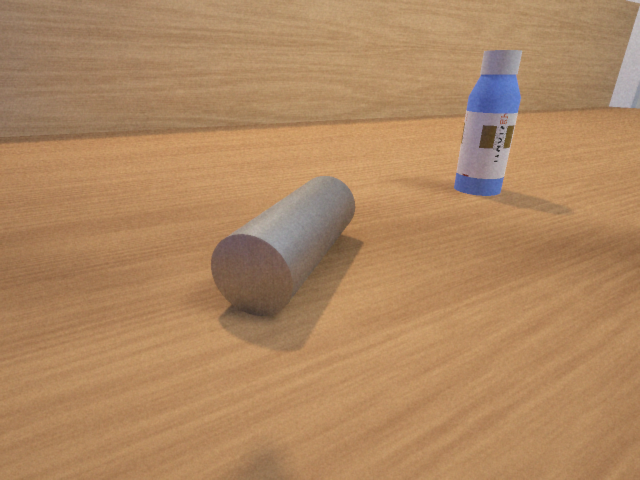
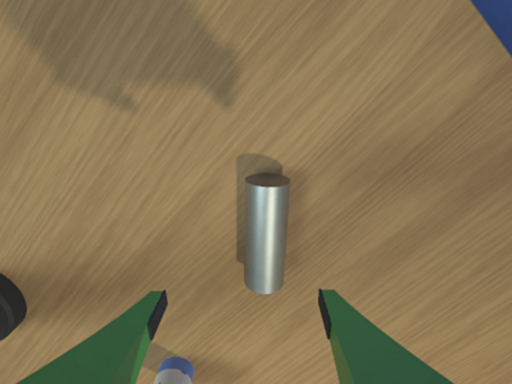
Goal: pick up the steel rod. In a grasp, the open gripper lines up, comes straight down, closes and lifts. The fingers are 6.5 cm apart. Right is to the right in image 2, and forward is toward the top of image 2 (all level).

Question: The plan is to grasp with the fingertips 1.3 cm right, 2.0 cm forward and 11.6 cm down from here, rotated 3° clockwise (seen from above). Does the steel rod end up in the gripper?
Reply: No.
